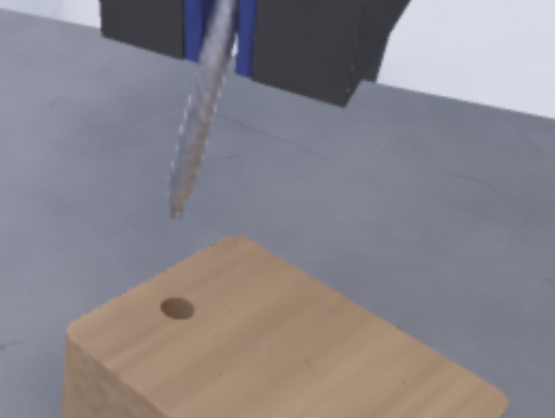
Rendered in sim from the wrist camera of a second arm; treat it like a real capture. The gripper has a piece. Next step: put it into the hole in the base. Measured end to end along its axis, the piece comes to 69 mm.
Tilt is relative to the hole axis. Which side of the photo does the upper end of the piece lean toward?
The right.
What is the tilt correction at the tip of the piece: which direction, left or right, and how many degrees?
Right, 5°
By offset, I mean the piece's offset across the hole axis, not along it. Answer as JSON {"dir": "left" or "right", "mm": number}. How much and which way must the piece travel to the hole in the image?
{"dir": "right", "mm": 3.0}
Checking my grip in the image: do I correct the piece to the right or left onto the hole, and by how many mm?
Right, 3.0 mm
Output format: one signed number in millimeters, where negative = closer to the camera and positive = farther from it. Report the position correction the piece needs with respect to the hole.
1.8
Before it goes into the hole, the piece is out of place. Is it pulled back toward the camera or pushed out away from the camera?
Pulled back
